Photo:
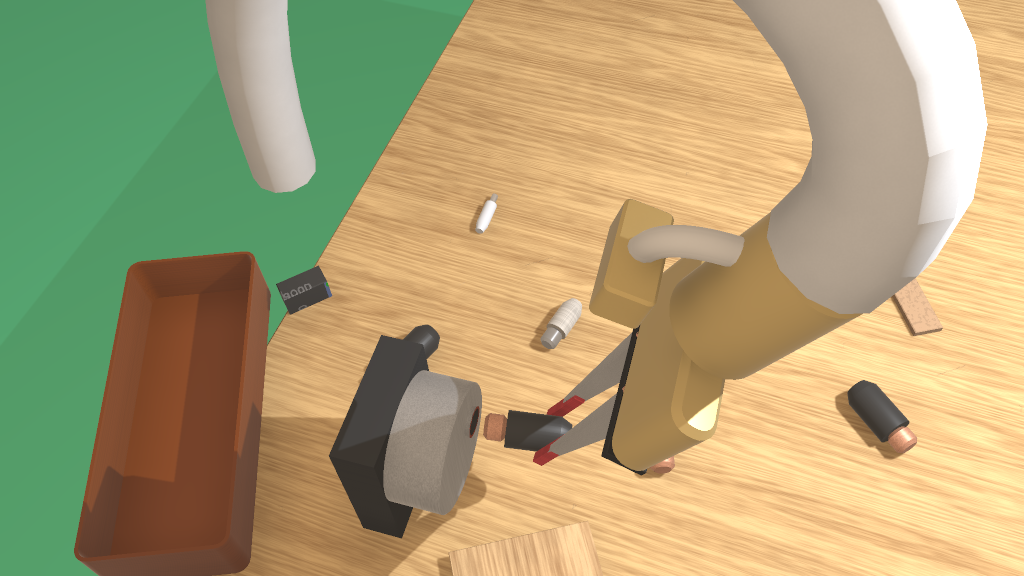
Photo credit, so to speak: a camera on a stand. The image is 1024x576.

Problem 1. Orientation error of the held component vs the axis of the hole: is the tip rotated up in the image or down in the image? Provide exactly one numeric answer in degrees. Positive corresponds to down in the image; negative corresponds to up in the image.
+6.4
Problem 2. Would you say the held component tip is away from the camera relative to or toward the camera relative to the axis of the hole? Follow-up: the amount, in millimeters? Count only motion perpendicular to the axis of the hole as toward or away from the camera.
Unclear from this view: somewhere between 10.0 mm toward and 3.0 mm away. A closer look or another angle would help.
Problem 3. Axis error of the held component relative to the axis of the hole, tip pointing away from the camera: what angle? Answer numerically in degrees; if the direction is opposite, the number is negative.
-8.2
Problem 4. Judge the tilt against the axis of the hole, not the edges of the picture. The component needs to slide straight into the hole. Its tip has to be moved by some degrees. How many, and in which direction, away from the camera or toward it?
8.2 degrees, away from the camera.
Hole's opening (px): (474, 421)
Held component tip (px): (484, 425)
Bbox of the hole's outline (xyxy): [470, 408, 478, 435]
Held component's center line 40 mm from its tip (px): (547, 433)
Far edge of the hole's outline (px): (476, 422)
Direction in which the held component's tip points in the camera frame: [-0.99, -0.12, 0.04]
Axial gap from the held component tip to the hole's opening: 7.3 mm
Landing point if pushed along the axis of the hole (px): (473, 423)
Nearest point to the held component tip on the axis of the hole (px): (485, 424)
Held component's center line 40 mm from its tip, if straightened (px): (545, 440)
